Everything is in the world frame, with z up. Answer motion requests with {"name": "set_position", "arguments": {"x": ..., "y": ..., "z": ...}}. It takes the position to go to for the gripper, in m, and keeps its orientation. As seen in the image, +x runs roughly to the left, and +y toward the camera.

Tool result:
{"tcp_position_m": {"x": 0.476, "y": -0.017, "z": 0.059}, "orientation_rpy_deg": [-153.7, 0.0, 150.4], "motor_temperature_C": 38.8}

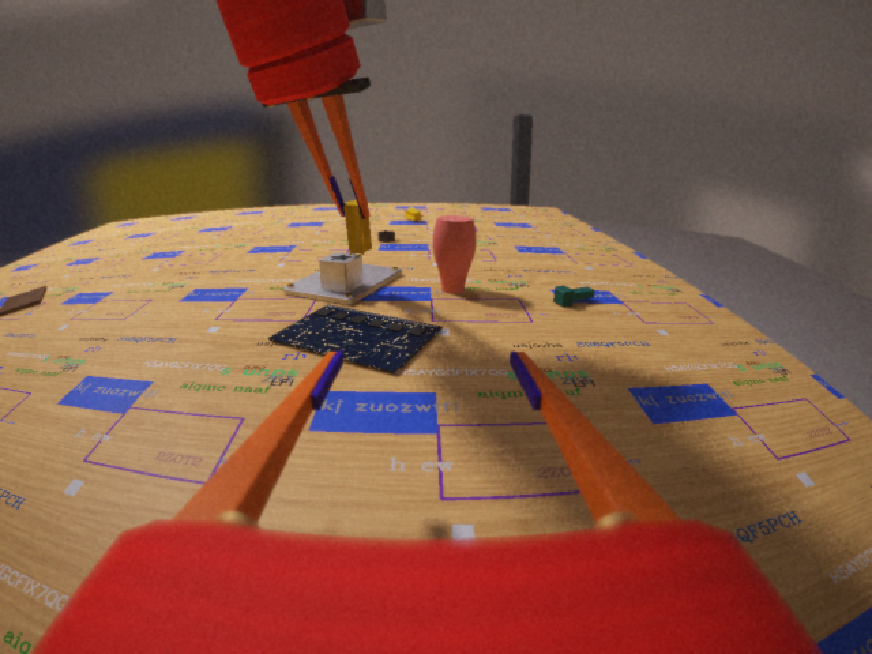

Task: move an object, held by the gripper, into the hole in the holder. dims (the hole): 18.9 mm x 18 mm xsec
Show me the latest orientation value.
[-153.7, 0.0, 150.4]
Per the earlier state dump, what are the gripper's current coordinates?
{"x": 0.476, "y": -0.017, "z": 0.059}
